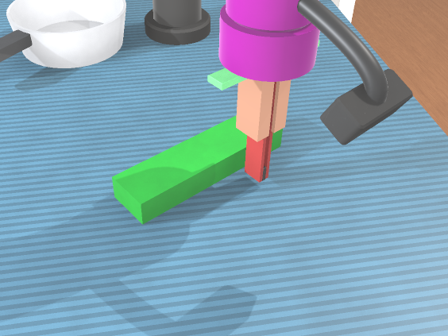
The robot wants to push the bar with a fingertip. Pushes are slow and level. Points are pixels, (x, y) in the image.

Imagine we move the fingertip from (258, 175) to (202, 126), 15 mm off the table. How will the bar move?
It slides, and turns counterclockwise by about 40° (seen from above).
